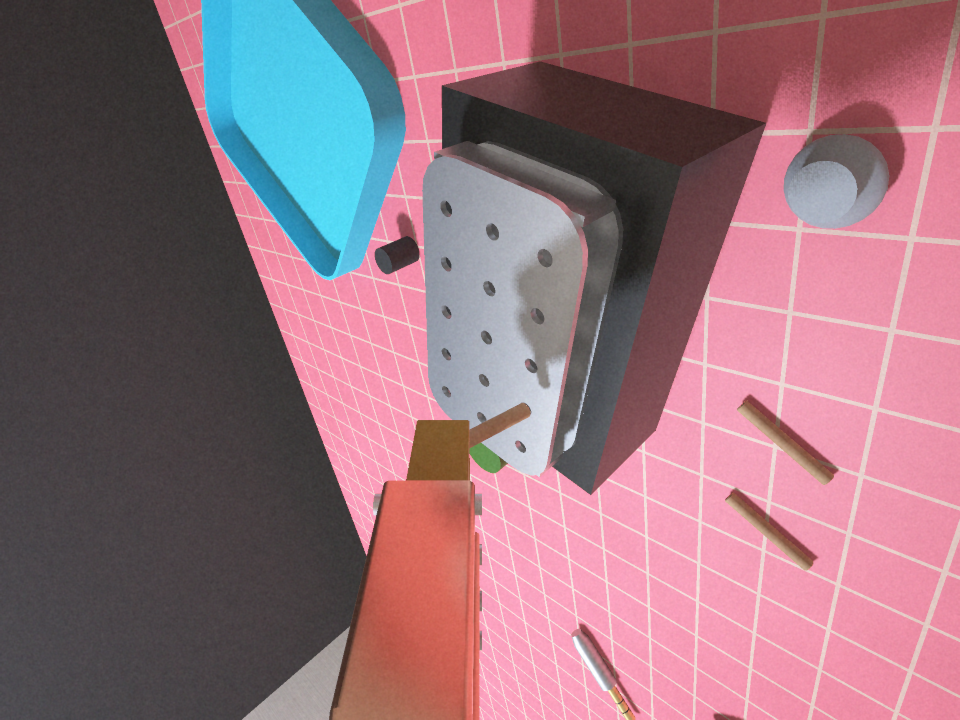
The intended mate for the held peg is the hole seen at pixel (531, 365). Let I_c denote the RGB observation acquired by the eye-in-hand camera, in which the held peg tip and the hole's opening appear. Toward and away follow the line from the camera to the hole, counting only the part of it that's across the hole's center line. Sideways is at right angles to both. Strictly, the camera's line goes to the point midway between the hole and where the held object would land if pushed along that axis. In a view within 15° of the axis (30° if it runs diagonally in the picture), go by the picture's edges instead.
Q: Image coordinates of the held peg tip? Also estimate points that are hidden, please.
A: (526, 409)
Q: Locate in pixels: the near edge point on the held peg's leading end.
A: (529, 407)
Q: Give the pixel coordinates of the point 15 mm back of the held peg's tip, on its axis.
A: (488, 429)
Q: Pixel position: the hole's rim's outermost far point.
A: (527, 369)
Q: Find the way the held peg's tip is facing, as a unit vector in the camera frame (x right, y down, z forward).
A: [0.82, -0.37, 0.43]
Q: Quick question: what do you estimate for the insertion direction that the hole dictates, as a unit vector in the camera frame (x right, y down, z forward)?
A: [0.70, -0.45, 0.56]
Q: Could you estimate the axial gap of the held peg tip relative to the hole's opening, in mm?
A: 8.5
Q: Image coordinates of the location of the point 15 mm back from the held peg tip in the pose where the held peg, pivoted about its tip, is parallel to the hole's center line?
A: (494, 433)
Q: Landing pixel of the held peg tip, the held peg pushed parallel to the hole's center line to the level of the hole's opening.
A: (542, 396)
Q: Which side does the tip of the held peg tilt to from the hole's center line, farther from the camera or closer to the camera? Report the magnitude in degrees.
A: 7° closer
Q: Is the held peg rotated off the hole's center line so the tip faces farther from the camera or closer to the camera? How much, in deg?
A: 7° closer
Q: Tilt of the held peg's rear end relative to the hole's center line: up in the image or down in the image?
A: Up
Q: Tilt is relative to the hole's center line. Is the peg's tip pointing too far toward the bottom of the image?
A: Yes
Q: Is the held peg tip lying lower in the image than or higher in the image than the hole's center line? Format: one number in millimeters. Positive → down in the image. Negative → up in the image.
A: +10.5
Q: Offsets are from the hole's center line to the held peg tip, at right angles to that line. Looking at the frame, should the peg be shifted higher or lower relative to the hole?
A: Higher
